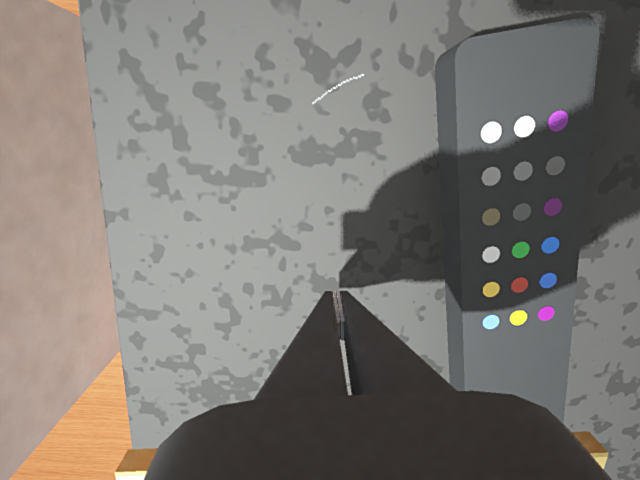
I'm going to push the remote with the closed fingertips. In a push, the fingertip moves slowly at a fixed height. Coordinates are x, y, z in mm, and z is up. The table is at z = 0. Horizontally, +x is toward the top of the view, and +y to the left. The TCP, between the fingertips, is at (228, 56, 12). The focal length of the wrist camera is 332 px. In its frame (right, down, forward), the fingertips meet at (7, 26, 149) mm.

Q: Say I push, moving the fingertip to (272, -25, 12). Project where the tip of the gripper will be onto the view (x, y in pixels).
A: (533, 200)

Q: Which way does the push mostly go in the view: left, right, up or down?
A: right

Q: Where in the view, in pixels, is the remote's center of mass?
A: (506, 267)

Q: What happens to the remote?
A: It slides, and turns clockwise by about 25° (seen from above).

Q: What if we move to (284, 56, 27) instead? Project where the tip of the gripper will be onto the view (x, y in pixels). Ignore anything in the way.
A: (341, 176)

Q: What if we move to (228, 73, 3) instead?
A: (298, 289)

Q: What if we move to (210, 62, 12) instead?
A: (323, 332)

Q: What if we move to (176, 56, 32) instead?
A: (337, 427)
